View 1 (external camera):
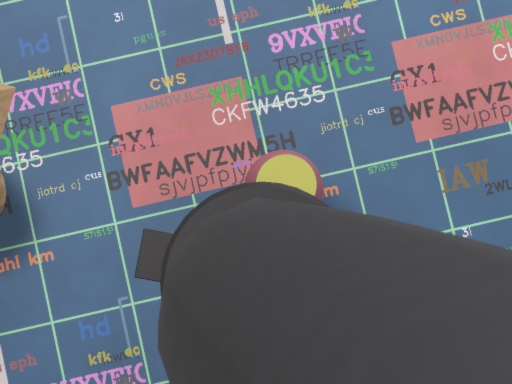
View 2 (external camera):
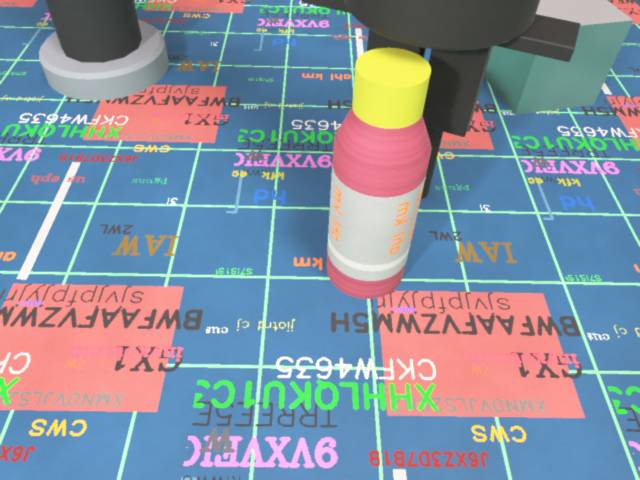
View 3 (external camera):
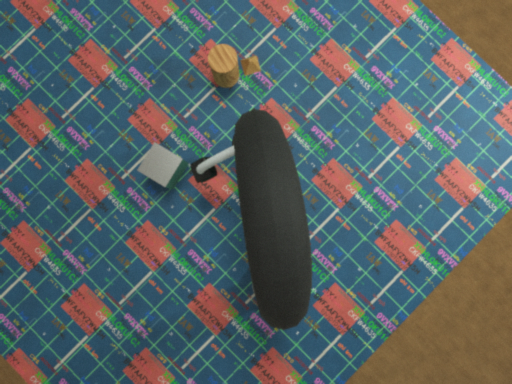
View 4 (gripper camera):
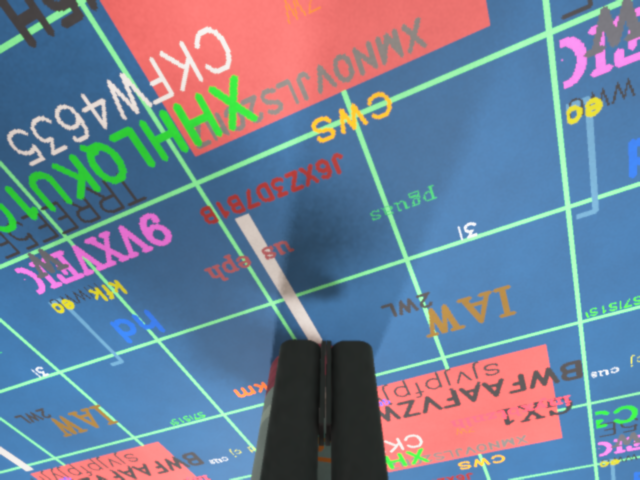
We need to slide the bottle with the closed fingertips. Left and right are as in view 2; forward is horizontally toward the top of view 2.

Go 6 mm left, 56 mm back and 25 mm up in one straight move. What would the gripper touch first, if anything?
The bottle
